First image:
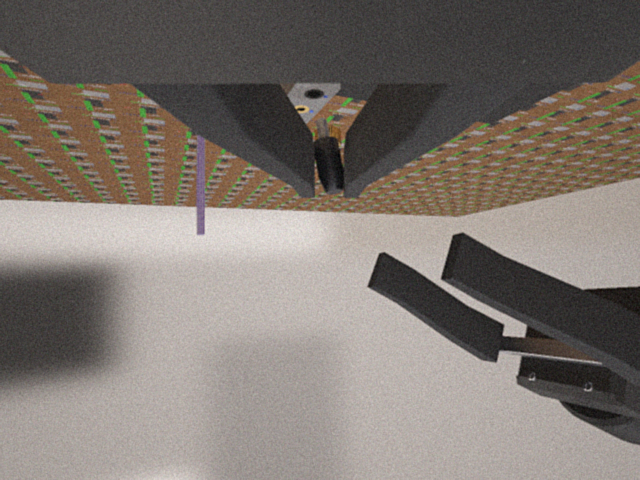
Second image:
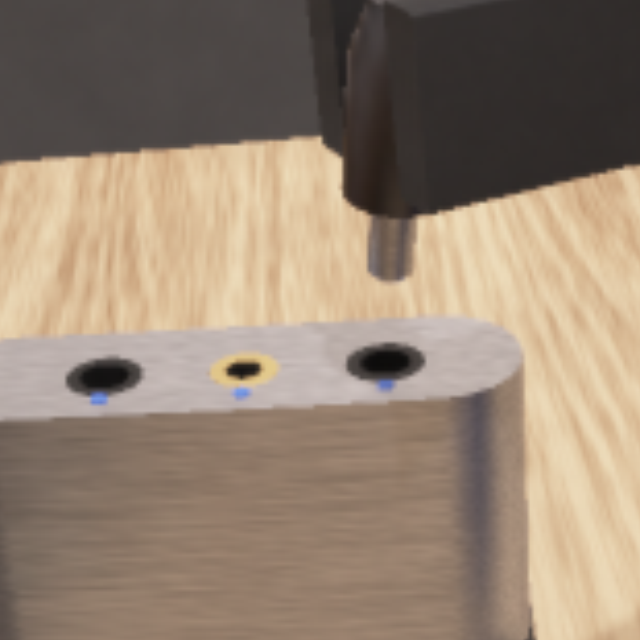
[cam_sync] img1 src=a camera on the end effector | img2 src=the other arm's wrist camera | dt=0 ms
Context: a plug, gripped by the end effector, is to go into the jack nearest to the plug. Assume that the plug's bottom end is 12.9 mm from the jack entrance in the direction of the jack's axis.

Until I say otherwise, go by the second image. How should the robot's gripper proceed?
Swing the plug's tail end 5.9° left and 5.9° away from the camera, pivoting on its tip. Shift the plug 1.2 mm left and 2.5 mm away from the camera. Then slide it straight in.
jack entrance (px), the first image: [314, 94]
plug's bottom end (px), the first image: [321, 120]
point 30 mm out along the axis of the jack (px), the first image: [316, 156]
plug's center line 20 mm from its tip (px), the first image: [328, 160]
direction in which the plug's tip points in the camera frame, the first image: [-0.17, -0.97, 0.15]
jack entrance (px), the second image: [385, 362]
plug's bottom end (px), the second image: [390, 274]
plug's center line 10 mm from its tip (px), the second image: [394, 199]
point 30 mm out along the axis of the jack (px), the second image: [370, 129]
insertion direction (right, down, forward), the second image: [0.07, 0.92, 0.38]
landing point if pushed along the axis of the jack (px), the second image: [396, 372]
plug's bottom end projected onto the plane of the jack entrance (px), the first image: [320, 93]
